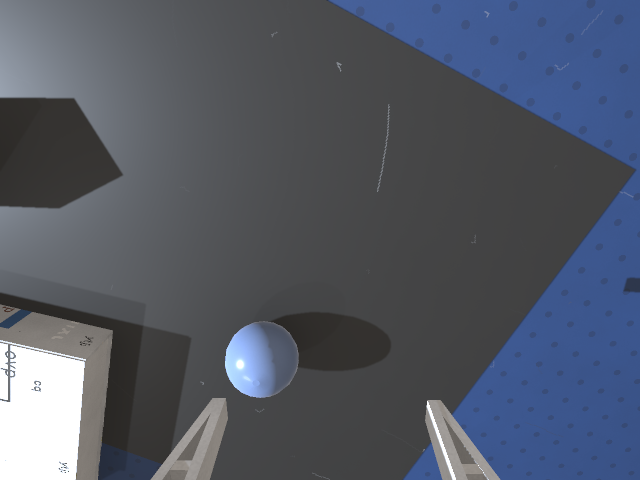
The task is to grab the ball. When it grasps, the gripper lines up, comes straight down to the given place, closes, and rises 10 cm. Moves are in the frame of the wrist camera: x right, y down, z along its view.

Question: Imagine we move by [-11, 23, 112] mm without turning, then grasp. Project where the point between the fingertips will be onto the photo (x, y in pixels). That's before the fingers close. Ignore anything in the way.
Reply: [303, 366]

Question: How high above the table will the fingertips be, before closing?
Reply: 16 mm

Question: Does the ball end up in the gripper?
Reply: No.
